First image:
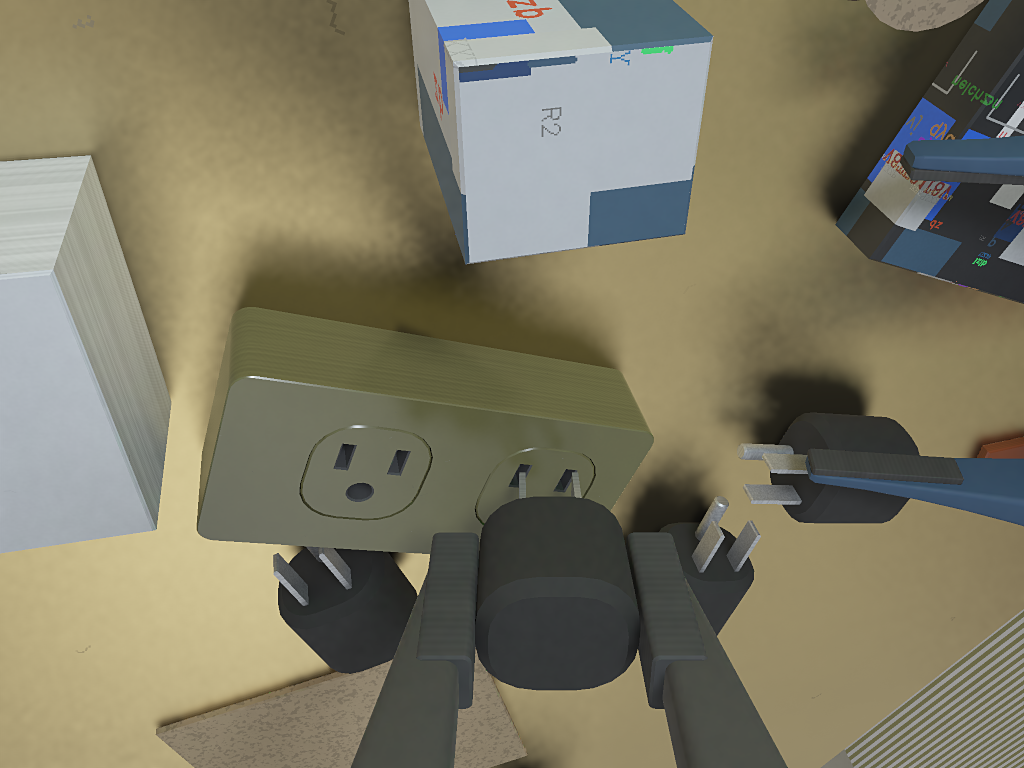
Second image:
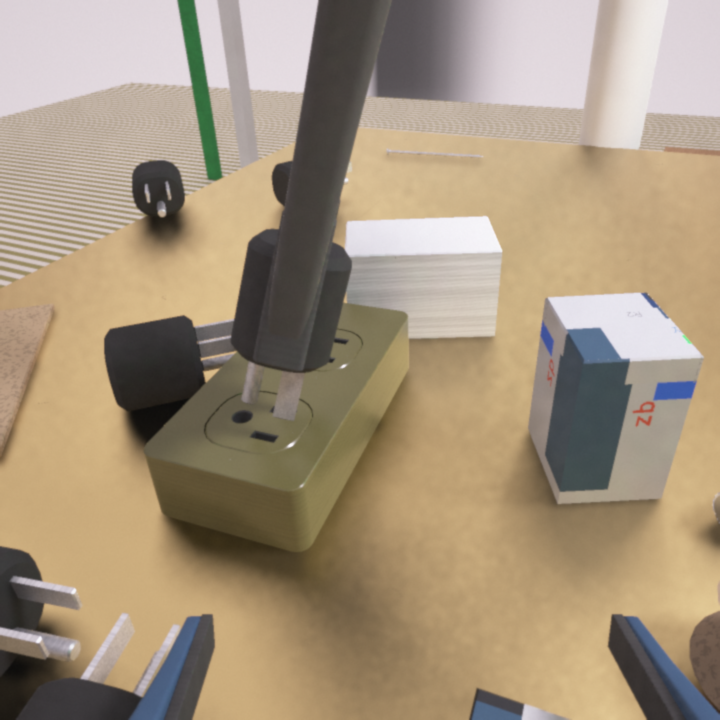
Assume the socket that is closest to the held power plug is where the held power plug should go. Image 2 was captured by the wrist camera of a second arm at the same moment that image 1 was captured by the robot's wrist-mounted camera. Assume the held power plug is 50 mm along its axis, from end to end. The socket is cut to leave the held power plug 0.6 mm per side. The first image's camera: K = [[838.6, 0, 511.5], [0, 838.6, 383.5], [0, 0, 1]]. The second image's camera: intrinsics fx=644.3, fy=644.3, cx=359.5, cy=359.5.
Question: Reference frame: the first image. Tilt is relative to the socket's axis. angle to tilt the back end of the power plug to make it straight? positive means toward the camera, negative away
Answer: -19°

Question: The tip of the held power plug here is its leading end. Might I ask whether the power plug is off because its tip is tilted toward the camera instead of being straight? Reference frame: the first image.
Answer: No

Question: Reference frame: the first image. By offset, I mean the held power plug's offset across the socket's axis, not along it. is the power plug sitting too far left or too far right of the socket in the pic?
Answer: too far right

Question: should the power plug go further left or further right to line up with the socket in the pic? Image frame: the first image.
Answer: further left

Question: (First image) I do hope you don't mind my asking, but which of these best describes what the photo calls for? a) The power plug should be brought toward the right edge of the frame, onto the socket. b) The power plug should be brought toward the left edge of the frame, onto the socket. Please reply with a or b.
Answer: b

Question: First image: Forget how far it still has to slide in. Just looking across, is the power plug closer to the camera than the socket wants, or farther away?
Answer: closer

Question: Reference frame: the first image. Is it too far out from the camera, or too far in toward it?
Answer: Too far in toward the camera, 3 mm.

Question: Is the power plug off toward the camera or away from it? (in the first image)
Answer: toward

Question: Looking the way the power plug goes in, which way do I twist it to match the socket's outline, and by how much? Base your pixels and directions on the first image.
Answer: Clockwise, 20°

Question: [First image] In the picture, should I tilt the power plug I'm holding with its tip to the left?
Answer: Yes
